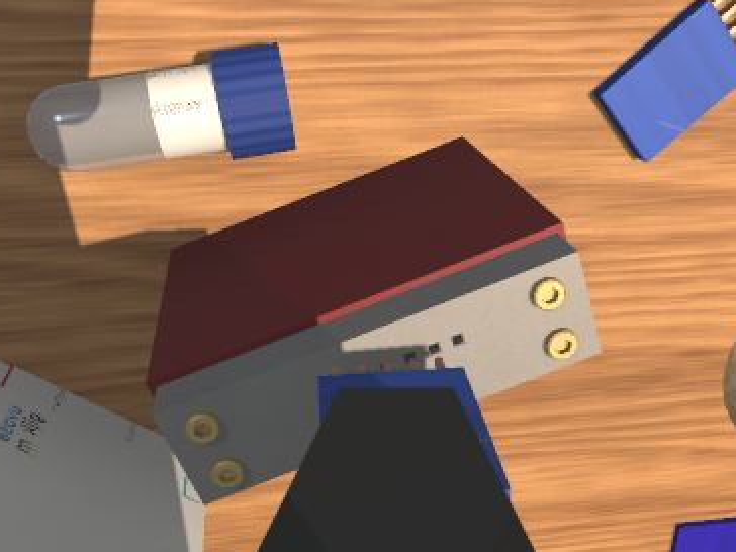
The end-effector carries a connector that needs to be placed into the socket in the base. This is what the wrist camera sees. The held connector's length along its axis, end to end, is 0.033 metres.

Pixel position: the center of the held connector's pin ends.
(386, 363)
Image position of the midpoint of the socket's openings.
(410, 358)
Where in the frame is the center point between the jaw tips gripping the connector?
(396, 452)
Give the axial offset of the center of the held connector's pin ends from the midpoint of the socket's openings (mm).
2.9
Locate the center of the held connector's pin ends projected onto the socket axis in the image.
(414, 368)
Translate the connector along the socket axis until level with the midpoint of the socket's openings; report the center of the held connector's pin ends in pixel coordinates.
(383, 354)
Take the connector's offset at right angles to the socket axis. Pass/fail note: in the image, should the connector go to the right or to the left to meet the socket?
To the right
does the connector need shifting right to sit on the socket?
yes
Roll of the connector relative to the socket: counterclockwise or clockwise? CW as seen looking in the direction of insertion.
clockwise
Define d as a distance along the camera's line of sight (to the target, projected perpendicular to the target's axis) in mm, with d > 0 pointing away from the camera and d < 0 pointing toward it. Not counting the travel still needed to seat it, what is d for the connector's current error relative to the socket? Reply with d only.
-2.2
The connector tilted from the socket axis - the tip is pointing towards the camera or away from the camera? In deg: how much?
1° away
